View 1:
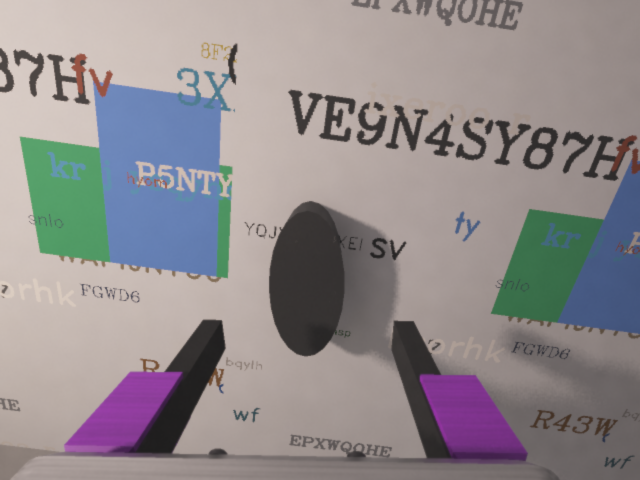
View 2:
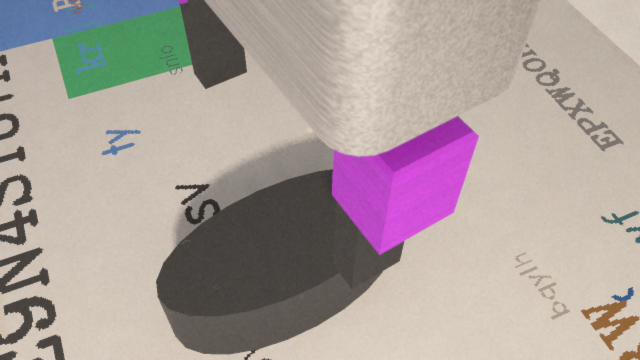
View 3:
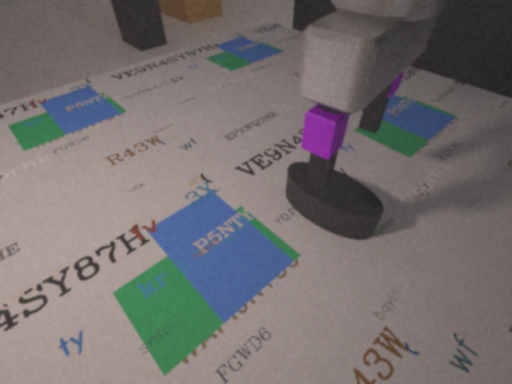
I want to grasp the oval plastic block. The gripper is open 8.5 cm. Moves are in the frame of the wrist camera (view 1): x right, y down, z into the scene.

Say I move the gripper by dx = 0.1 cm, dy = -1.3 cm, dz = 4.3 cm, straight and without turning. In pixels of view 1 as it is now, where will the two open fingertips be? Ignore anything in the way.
(248, 291) and (376, 292)

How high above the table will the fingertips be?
3.2 cm

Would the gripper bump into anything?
No

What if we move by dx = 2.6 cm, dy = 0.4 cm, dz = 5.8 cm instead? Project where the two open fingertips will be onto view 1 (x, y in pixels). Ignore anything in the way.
(288, 311) and (407, 312)

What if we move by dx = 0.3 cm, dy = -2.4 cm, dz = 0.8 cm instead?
(234, 283) and (393, 283)

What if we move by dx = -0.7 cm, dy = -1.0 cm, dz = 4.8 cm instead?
(238, 295) and (363, 295)

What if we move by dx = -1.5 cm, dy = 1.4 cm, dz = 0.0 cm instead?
(195, 361) and (362, 362)
